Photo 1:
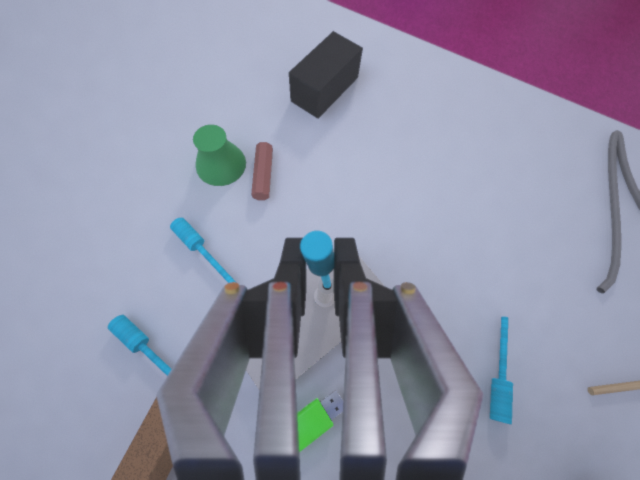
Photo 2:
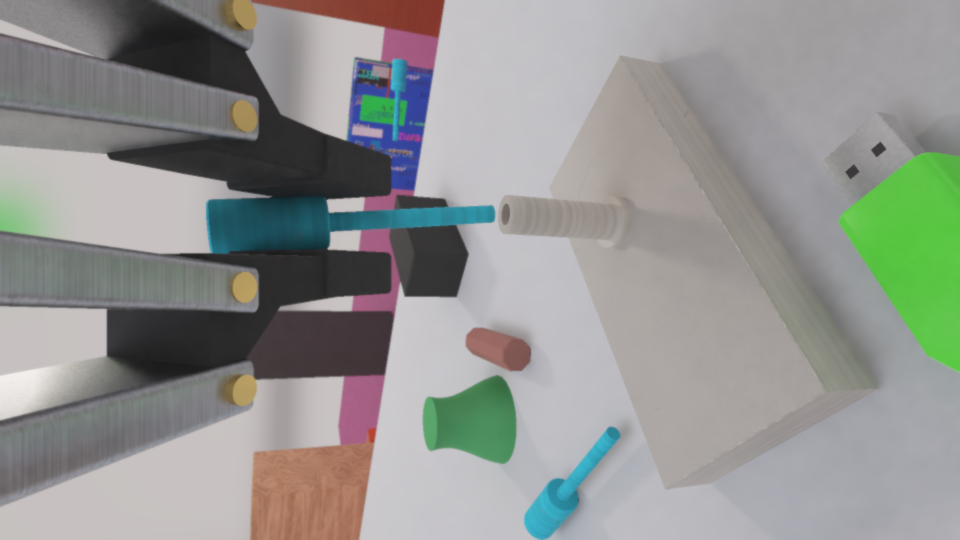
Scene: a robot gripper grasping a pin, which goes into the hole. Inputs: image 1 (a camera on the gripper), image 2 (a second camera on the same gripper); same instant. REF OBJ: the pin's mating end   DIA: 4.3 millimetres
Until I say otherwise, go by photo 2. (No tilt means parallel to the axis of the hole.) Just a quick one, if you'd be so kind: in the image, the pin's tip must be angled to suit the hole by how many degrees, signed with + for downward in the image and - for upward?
+6°
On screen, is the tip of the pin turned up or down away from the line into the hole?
up
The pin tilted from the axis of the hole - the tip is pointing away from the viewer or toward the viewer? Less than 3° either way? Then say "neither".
neither
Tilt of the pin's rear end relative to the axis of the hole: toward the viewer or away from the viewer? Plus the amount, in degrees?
1° toward
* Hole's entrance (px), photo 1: (327, 285)
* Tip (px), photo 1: (327, 284)
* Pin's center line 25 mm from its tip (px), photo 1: (323, 272)
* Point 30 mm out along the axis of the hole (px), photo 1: (330, 270)
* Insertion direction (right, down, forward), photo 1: [-0.03, 0.36, 0.93]
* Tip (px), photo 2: (492, 213)
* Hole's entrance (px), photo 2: (505, 214)
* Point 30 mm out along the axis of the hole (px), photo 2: (386, 205)
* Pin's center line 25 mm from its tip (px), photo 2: (392, 219)
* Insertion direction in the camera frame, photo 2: [0.93, 0.03, 0.36]
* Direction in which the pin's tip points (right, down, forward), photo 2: [0.93, -0.08, 0.36]
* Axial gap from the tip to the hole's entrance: 3.7 mm
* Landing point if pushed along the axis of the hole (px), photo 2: (505, 214)
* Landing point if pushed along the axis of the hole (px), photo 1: (326, 285)
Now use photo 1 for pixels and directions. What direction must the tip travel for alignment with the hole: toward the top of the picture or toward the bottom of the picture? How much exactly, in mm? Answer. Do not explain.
0.2 mm up
